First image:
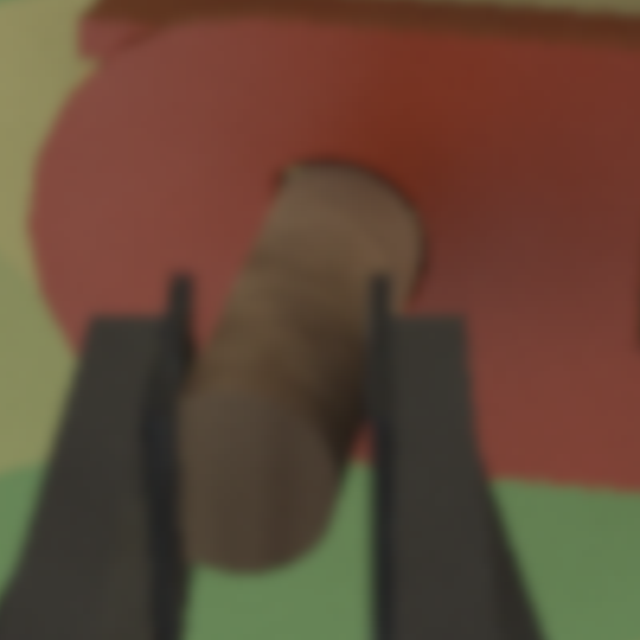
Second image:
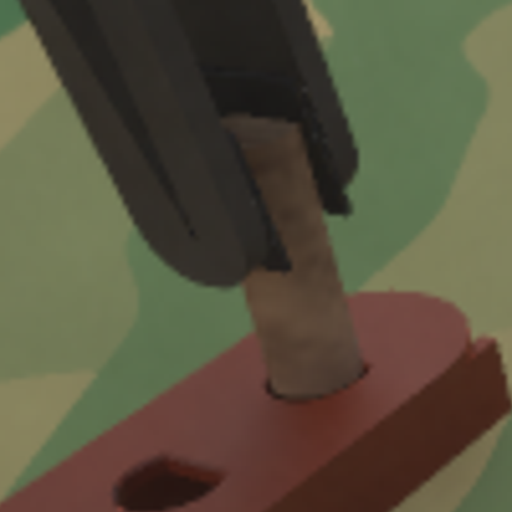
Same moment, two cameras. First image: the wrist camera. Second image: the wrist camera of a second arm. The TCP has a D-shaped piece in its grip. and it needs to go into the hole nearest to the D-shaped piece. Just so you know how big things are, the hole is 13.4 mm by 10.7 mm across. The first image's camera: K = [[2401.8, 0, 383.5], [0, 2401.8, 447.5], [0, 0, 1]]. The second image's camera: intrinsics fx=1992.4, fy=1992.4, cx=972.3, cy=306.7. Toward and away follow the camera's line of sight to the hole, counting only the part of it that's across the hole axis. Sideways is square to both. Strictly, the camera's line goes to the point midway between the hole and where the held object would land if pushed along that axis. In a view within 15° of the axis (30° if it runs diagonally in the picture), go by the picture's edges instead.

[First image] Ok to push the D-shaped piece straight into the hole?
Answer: Yes. It's lined up and straight, so push it straight in.
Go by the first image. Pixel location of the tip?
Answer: (333, 246)
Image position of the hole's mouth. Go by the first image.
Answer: (331, 249)
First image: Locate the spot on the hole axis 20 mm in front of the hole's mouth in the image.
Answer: (282, 368)
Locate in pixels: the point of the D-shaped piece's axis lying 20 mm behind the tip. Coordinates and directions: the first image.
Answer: (285, 363)
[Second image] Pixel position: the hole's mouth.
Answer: (318, 373)
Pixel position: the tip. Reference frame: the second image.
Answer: (318, 373)
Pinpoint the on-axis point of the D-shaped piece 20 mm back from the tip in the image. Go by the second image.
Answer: (281, 245)
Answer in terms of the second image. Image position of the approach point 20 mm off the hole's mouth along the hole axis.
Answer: (281, 245)
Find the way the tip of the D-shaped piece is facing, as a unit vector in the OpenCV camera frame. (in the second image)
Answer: [0.08, 0.86, 0.50]
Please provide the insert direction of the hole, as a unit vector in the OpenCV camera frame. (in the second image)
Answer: [0.08, 0.86, 0.50]
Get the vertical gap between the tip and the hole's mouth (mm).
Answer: 0 mm
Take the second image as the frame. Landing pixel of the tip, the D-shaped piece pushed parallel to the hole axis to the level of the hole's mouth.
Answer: (318, 374)
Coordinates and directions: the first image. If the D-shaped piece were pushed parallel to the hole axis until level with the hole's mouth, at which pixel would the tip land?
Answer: (334, 245)
